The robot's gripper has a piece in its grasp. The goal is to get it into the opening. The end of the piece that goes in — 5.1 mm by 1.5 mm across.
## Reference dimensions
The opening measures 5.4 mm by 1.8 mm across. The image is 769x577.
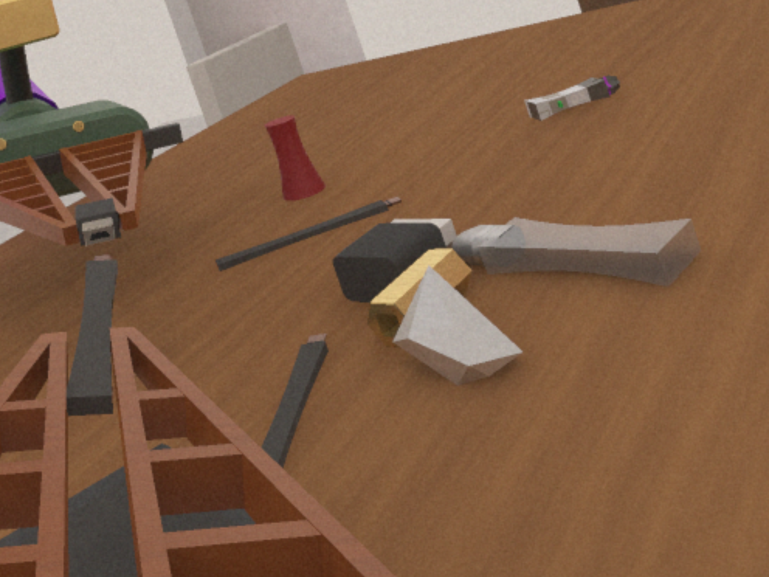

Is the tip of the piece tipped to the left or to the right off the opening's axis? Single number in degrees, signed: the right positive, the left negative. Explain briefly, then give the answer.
Tip at (102, 258)
50 mm back along its center line: (95, 338)
If it were straight, that would be at (113, 336)
The difference has a component of 18.2 px to the left
At about 5.48 px/mm, that's 18.2 / 5.48 = 3.3 mm
Its back end leans asin(3.3 / 50) = 4° that way, so its tip points to the right
Final answer: 4
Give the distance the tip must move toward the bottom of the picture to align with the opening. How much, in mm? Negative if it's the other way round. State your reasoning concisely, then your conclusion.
Tip at (102, 258), opening at (99, 235)
Gap along the axis ≈ 21.0 mm
Pushed straight in, it lands at (99, 235)
Its miss has a component of 0.3 px toward the bottom of the picture
Scale that way ≈ 3.75 px/mm
Offset = 0.3 / 3.75 = 0.1 mm
Final answer: -0.1
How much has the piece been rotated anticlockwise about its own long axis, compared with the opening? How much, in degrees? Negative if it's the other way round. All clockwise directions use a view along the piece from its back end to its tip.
-8
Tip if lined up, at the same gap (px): (102, 258)
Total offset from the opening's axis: 0.1 mm
